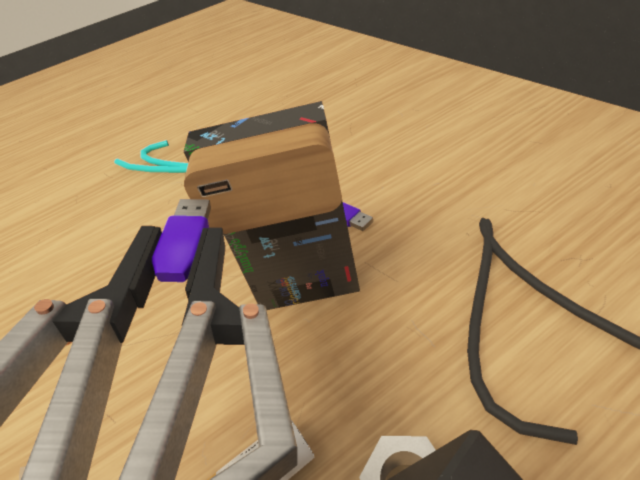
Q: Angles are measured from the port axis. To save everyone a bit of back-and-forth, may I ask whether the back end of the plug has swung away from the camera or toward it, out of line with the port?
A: Away
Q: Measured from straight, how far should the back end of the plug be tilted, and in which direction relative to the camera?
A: 2.0°, toward the camera
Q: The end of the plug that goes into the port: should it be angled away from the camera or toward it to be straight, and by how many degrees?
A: Away from the camera, 2.0°
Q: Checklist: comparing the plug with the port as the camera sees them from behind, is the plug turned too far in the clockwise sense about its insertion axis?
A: Yes
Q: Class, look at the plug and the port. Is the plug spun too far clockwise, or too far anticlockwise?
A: clockwise
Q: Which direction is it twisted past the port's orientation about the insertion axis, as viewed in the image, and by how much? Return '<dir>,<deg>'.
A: clockwise,13.3
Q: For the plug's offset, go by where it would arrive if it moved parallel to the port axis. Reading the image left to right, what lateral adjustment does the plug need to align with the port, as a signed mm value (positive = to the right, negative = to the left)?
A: +6 mm
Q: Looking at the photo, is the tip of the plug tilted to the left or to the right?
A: To the right.
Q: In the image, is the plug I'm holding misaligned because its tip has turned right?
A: Yes
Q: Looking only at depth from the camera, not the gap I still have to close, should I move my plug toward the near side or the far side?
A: Toward the near side.
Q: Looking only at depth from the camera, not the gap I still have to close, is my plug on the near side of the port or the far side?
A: It's on the far side.
